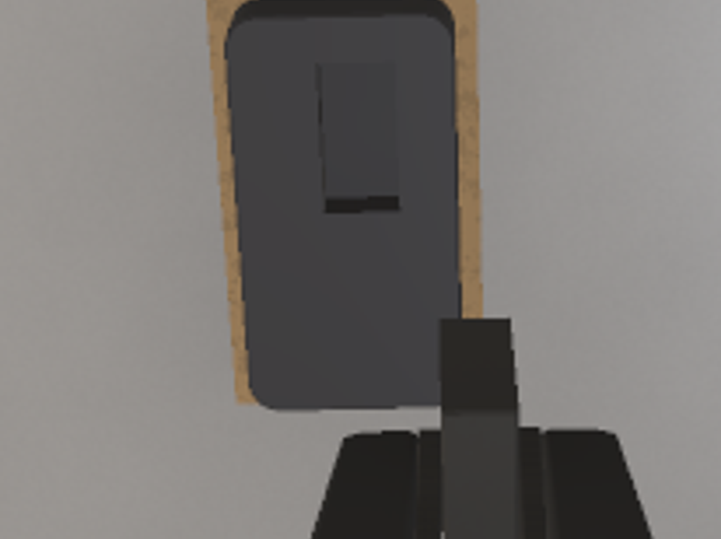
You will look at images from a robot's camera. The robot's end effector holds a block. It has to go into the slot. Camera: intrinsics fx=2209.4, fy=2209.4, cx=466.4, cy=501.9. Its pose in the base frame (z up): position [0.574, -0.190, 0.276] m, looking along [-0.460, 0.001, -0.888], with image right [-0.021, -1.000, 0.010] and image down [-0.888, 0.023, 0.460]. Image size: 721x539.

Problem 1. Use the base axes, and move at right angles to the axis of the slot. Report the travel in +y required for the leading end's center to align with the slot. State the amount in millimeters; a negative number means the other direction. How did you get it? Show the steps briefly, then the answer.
Move right ≈ -12.5 mm, along [-0.06, -1.00, 0.00]
Move away from the camera ≈ -9.2 mm, along [-1.00, 0.06, 0.00]
y: -12.5 × -1.0 + -9.2 × 0.06 = 11.9 mm
=> 11.9

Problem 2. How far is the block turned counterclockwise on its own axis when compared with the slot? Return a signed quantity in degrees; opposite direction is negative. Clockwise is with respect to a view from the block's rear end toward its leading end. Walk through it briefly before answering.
Across its leading end, its midline runs from (440, 393) to (510, 391)
Matched to the slot, that would run from (440, 393) to (510, 391)
So it's rolled about 0°
=> 0

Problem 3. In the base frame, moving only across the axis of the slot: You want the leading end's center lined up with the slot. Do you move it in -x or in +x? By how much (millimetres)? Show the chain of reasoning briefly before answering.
Move right ≈ -12.5 mm, along [-0.06, -1.00, 0.00]
Move away from the camera ≈ -9.2 mm, along [-1.00, 0.06, 0.00]
x: -12.5 × -0.06 + -9.2 × -1.0 = 10.0 mm
=> +x, 10.0 mm

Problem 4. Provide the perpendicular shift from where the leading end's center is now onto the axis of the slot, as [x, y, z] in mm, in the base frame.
[9.9, 11.9, 0.0]

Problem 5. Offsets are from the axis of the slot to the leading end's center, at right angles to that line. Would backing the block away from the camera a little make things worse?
Yes

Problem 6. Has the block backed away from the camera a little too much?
Yes

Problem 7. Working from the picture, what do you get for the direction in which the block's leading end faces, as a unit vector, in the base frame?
[-0.01, 0.01, -1.00]
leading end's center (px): (475, 392)
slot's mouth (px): (358, 138)
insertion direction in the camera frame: [-0.01, -0.46, 0.89]
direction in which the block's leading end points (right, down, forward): [-0.02, -0.45, 0.89]
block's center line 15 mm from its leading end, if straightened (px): (477, 464)
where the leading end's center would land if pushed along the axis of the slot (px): (470, 223)
